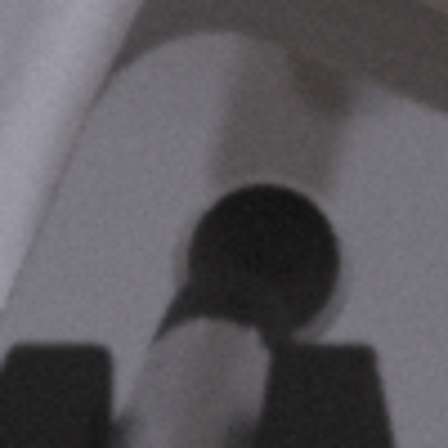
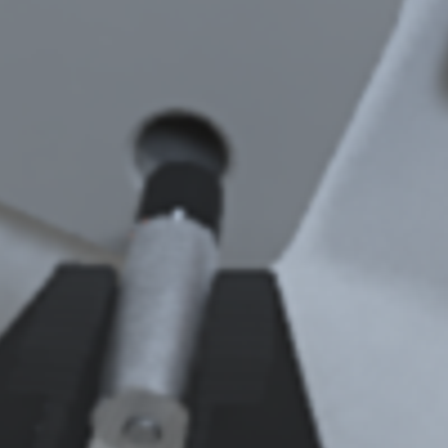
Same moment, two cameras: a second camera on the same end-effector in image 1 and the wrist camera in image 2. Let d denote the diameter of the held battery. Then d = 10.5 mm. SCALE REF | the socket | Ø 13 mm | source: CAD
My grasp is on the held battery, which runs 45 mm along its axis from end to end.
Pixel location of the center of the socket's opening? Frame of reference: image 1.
(262, 267)
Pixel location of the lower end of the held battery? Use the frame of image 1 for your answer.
(227, 336)
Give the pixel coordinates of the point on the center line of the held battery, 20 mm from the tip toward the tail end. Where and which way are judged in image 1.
(195, 433)
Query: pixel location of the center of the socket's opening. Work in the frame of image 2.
(179, 159)
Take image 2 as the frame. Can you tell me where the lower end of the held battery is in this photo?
(183, 193)
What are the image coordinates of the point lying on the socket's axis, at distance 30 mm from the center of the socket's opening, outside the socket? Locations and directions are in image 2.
(148, 264)
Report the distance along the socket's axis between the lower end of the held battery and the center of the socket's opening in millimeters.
11.6 mm
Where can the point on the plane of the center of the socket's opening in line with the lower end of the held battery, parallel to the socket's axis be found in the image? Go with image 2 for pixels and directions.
(193, 156)
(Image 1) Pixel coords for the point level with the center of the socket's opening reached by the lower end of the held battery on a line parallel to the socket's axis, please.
(239, 273)
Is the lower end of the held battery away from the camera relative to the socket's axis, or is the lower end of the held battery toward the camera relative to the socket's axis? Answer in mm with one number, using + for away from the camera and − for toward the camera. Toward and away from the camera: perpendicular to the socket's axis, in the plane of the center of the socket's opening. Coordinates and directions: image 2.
-1.0
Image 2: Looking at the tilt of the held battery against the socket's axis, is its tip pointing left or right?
Left
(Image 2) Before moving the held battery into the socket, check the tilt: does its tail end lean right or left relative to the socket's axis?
Right
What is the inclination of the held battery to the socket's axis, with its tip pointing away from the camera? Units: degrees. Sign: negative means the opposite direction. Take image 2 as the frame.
-7
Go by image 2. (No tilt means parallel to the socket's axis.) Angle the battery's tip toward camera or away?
away
